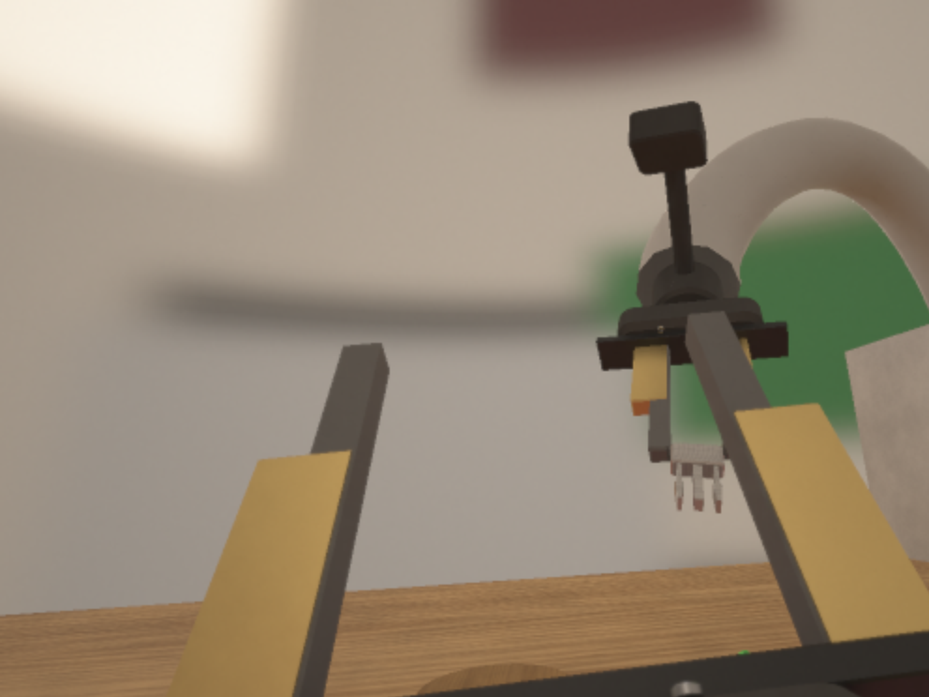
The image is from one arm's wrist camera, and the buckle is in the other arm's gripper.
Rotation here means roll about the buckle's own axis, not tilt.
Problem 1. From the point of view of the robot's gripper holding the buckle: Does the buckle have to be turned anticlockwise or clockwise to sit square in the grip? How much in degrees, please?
clockwise, 8 degrees

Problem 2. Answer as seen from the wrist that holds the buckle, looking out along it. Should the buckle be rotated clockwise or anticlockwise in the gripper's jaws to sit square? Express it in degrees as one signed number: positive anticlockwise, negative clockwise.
-8

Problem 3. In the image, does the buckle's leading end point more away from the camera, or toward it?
toward
